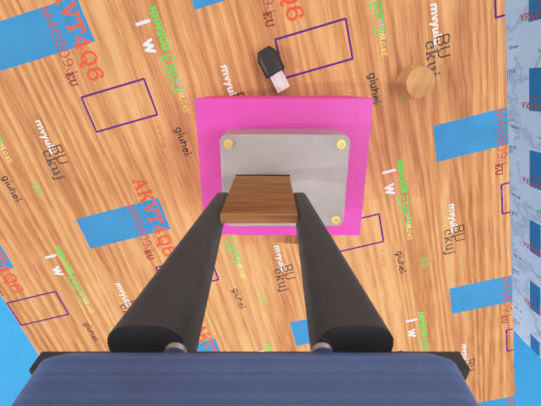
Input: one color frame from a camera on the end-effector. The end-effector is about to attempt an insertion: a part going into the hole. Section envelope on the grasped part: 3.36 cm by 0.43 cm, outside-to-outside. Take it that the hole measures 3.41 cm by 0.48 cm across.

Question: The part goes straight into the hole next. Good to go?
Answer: Yes. It's lined up and straight, so push it straight in.

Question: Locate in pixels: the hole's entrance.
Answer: (262, 178)

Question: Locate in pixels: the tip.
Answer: (262, 179)

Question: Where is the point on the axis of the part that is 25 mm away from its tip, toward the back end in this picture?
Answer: (261, 191)

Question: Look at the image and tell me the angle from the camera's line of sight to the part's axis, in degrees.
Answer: 15

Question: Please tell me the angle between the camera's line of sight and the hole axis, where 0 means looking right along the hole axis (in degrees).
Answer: 15

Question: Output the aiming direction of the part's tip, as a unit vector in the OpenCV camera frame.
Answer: [0.00, -0.33, 0.94]

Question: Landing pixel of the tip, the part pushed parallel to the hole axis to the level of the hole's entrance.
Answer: (262, 178)

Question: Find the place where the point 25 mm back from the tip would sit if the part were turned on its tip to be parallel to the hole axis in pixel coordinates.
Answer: (260, 191)

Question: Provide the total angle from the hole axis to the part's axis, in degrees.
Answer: 0

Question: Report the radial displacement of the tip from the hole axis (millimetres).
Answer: 0
